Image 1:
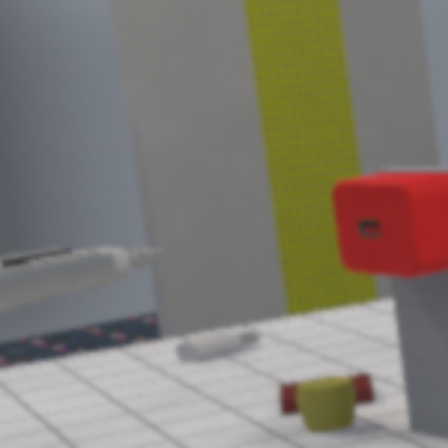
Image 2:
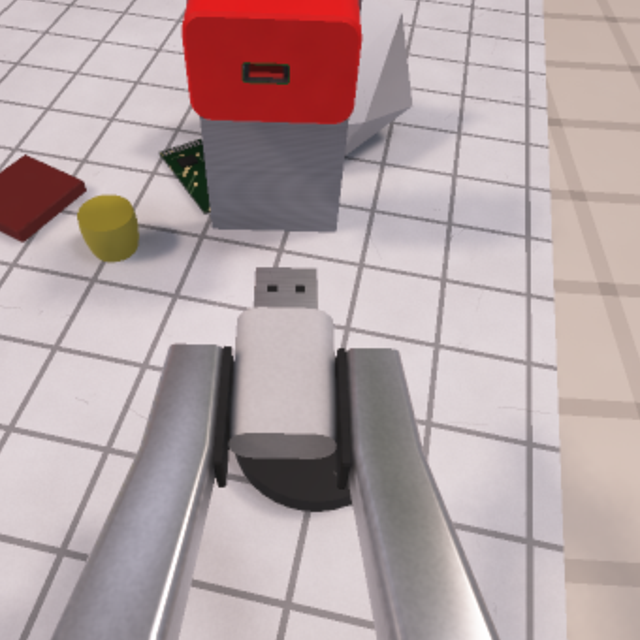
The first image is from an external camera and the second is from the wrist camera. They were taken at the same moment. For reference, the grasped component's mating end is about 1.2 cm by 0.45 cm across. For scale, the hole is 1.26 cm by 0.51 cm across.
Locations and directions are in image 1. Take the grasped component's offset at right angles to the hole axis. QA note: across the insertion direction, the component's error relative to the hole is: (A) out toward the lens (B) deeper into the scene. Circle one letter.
A
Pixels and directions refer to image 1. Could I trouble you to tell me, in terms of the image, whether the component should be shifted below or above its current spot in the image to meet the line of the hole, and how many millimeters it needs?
Below, 3.9 mm
